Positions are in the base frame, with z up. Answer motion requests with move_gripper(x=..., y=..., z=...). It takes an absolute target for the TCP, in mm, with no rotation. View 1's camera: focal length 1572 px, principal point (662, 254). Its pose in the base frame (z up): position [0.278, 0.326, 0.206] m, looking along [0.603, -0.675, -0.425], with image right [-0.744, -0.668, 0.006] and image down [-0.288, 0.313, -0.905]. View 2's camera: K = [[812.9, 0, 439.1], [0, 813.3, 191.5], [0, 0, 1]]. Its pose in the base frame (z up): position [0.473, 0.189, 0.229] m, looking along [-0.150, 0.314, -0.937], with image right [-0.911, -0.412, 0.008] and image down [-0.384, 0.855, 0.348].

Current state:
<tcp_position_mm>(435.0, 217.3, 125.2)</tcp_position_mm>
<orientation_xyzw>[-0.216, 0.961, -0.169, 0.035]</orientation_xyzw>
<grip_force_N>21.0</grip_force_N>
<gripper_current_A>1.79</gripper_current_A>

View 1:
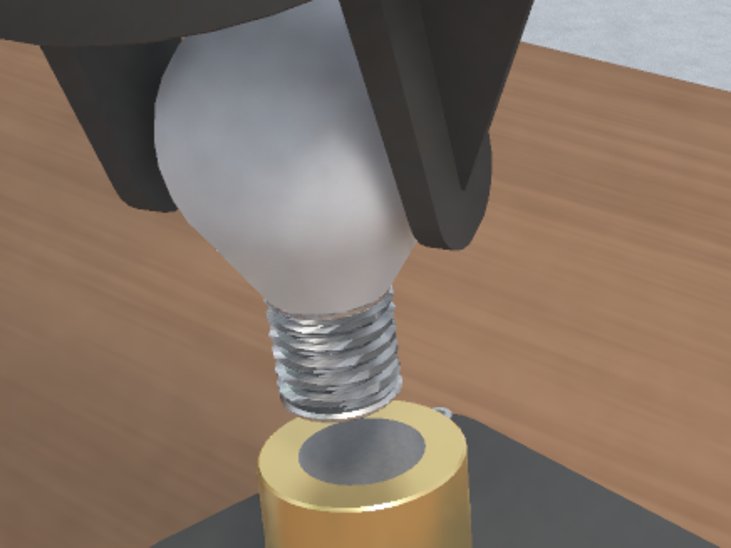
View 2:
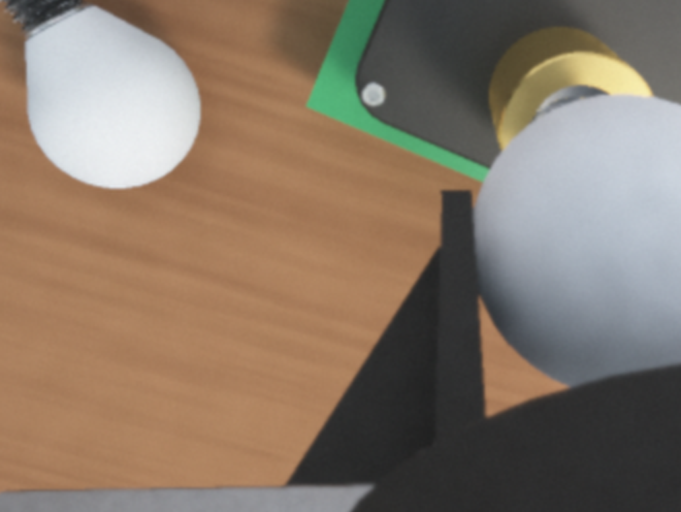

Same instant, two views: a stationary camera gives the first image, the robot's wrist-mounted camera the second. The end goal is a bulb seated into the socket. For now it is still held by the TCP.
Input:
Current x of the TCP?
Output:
435.0
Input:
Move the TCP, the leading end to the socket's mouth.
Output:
move_gripper(x=432.1, y=216.8, z=116.8)
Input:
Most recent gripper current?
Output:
1.79 A
